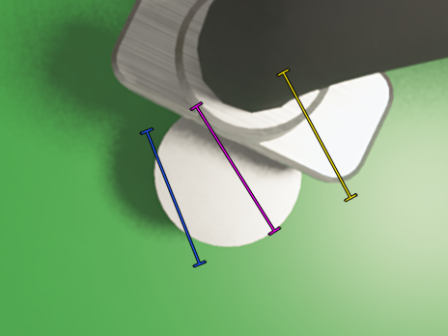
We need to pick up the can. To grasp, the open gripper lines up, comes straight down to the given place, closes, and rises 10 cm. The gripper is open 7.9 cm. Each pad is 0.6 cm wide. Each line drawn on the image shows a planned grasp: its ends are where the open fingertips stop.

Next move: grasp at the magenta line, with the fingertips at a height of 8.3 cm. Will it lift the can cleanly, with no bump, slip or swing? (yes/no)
yes
